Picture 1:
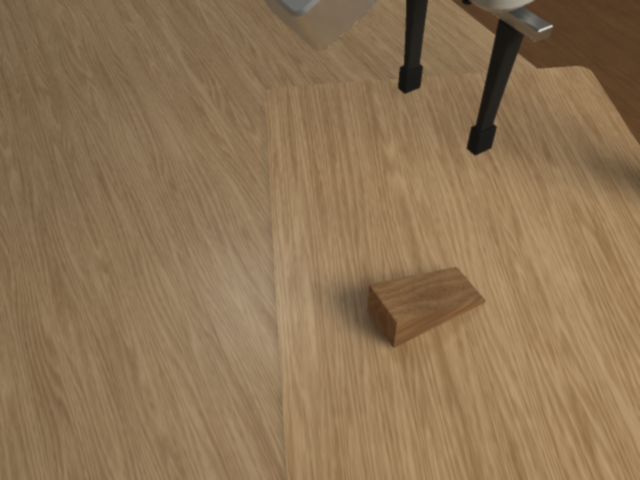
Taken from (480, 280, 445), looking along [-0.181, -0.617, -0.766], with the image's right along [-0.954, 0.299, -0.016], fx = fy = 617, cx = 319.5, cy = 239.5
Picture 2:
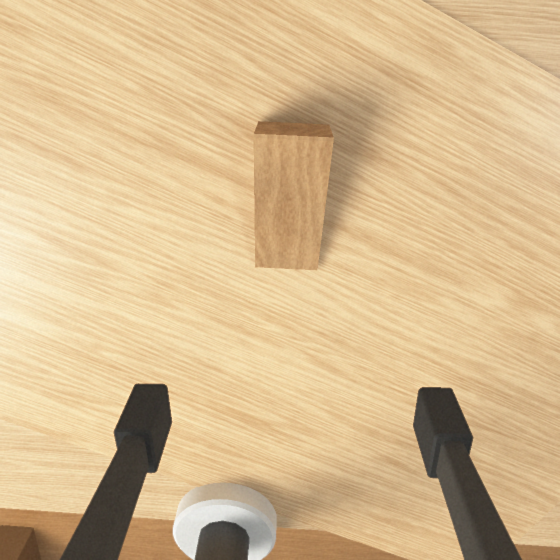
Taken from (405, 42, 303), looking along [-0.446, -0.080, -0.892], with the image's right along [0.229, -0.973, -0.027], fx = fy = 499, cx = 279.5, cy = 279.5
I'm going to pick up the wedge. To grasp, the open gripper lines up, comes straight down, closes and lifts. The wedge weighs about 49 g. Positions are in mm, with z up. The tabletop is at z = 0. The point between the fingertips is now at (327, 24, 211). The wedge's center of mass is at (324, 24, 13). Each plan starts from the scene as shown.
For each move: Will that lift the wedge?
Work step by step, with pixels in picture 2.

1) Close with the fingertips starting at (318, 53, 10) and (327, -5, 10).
Open fingertips: (243, 181) and (339, 188)
Their height above the table: 10 mm
Way in: clear.
The fingers overlap it by 18 mm from their tips.
Width at the pads: 41 mm
Once gripped, the pads press on it head-on.
Weight: about 49 g
Center of mass: (290, 184), 1 mm horizontally from the middle of where it's gripped
The pads can hold that.
Answer: Yes

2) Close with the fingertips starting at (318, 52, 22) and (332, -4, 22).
Open fingertips: (241, 187) and (342, 187)
Their height above the table: 22 mm
Way in: clear.
The fingers overlap it by 7 mm from their tips.
Width at the pads: 41 mm
Once gripped, the pads press on it head-on.
Weight: about 49 g
Center of mass: (290, 184), 2 mm horizontally from the middle of where it's gripped
The pads can hold that.
Answer: Yes

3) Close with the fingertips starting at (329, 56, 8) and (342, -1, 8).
Open fingertips: (241, 161) and (339, 162)
Their height above the table: 8 mm
Way in: clear.
The fingers overlap it by 25 mm from their tips.
Width at the pads: 41 mm
Once gripped, the pads press on it head-on.
Weight: about 49 g
Center of mass: (290, 184), 13 mm horizontally from the middle of where it's gripped
The pads can hold that.
Answer: Yes
